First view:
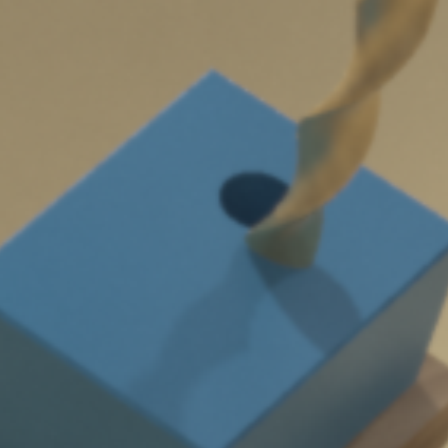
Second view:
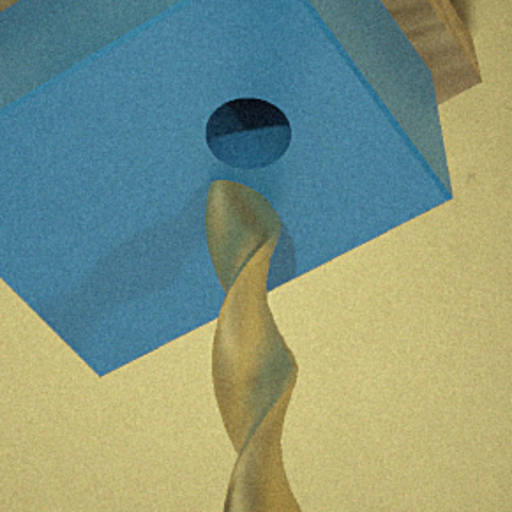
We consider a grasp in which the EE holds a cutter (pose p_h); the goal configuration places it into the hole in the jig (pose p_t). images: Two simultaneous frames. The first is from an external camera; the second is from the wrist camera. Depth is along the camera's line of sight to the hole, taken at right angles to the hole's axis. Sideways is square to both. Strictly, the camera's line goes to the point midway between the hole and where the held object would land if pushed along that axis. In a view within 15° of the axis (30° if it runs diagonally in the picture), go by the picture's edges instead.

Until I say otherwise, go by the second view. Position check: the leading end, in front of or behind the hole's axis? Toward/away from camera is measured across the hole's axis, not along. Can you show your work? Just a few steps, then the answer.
The second view: leading end at (241, 199), hole at (248, 134)
The first view: leading end at (278, 250), hole at (258, 200)
Let g be the gap along the axis, d the offset away from the second view's camera, and s the offset to the right in the second view
s ≈ -0.5 mm
In the second view it looks 6.7 mm out along the axis: 0.56 g + 0.83 d = 6.7
In the first view it looks -4.6 mm out along the axis: 0.69 g - 0.62 d + 0.36 s = -4.6
Solving: g = 0.5 mm, d = 7.7 mm
Answer: behind
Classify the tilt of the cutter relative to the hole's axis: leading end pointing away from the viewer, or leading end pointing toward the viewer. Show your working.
Leading end at (241, 199)
30 mm back along its center line: (259, 424)
If it were straight, that would be at (235, 408)
The difference has a component of 17.2 px away from the viewer
At about 8.36 px/mm, that's 17.2 / 8.36 = 2.1 mm
Its rear end leans asin(2.1 / 30) = 4° that way, so its leading end points toward the viewer
Answer: toward
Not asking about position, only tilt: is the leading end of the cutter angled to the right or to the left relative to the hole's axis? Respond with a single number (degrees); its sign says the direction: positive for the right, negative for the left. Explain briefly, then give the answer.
Leading end at (241, 199)
30 mm back along its center line: (259, 424)
If it were straight, that would be at (235, 408)
The difference has a component of 24.9 px to the right
At about 11.68 px/mm, that's 24.9 / 11.68 = 2.1 mm
Its rear end leans asin(2.1 / 30) = 4° that way, so its leading end points to the left
Answer: -4
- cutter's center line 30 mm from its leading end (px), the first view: (365, 71)
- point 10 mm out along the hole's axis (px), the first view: (277, 138)
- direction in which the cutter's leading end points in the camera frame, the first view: [-0.10, 0.59, 0.80]
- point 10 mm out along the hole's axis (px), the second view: (246, 193)
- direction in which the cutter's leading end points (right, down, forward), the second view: [-0.06, -0.64, 0.77]
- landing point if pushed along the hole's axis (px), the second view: (241, 196)
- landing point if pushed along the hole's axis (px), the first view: (277, 254)
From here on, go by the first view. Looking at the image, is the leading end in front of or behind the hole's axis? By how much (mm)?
in front, 6.9 mm
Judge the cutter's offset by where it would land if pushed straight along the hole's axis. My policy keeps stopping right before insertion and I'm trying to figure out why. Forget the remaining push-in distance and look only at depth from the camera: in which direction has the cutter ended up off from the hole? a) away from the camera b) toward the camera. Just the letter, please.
b
